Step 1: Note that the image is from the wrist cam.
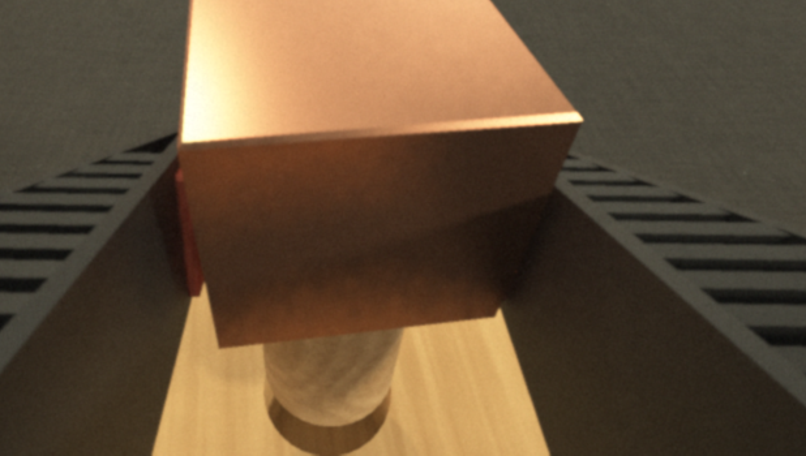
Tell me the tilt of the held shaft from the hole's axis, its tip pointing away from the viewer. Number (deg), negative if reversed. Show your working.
If it were straight, the held shaft would be seen about 27° from end-on
It's seen about 27° from end-on
Its rear end leans 27 - 27 = 0°
Final answer: 0
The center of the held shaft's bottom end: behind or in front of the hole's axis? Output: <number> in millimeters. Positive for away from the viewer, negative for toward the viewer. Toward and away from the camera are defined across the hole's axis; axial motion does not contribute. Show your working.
Tip at [329, 358], hole at [327, 386]
Gap along the axis ≈ 14.9 mm
Pushed straight in, it lands at [327, 391]
Its miss has a component of 4.9 px toward the viewer
Scale that way ≈ 4.68 px/mm
Offset = 4.9 / 4.68 = 1.0 mm
Final answer: -1.0
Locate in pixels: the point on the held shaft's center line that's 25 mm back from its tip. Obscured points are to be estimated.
[334, 285]
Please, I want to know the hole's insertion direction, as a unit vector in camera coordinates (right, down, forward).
[-0.01, 0.74, 0.67]
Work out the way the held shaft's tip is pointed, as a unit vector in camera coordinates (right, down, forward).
[-0.02, 0.74, 0.67]
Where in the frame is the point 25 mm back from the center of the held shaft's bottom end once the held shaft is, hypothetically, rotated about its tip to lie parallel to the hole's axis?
[332, 285]
